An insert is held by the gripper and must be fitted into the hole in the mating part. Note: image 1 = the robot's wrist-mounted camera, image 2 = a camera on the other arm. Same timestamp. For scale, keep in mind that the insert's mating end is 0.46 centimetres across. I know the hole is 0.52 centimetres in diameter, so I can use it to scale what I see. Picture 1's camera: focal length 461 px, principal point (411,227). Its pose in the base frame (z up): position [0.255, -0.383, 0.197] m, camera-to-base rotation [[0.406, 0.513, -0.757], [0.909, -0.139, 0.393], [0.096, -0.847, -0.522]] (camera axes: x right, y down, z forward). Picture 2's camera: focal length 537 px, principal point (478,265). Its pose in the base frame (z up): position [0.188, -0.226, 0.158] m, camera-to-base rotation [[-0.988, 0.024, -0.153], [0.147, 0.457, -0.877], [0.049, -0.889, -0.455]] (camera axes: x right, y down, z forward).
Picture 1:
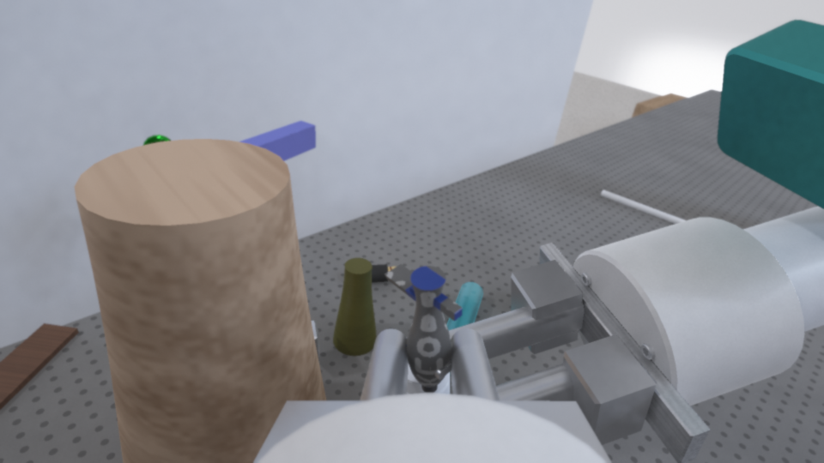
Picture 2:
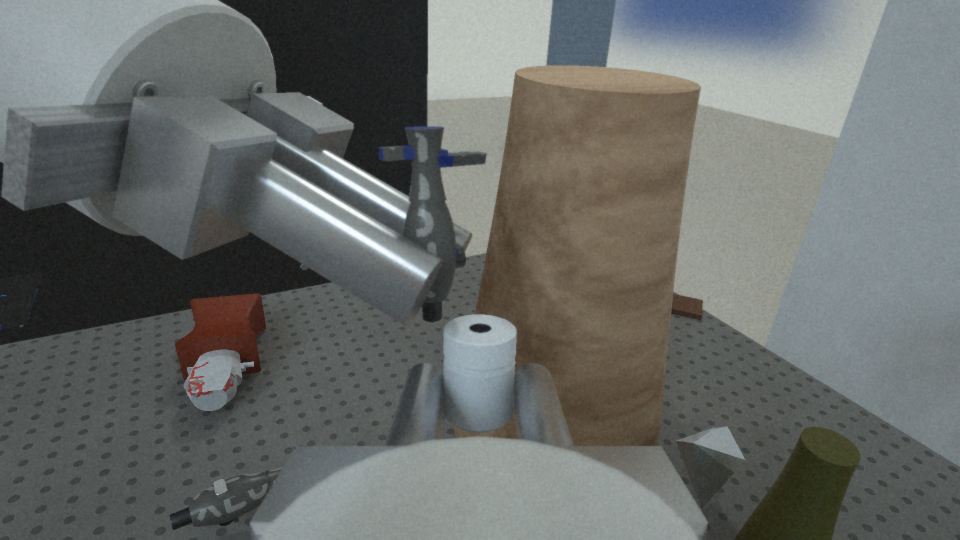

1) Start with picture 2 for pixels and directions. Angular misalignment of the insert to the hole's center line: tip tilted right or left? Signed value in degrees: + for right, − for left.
2

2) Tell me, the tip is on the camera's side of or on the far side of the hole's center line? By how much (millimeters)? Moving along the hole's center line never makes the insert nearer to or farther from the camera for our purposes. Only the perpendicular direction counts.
1 mm to the far side

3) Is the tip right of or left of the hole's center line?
left

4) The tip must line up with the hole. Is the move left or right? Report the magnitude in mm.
11 mm right
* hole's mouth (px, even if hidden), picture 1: (422,360)
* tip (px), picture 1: (429,387)
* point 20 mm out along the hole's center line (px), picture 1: (419,315)
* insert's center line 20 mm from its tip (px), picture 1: (429,342)
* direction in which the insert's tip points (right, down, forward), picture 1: [0.03, 0.80, 0.60]
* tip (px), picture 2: (432,318)
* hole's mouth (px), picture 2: (480,328)
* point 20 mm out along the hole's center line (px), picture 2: (482,245)
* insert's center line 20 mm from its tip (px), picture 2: (429,235)
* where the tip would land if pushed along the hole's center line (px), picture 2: (432,325)
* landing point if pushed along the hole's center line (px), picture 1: (429,391)

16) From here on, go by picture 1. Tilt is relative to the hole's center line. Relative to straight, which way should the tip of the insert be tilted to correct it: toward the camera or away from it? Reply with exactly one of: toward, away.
toward

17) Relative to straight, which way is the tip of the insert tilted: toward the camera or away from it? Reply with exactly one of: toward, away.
away
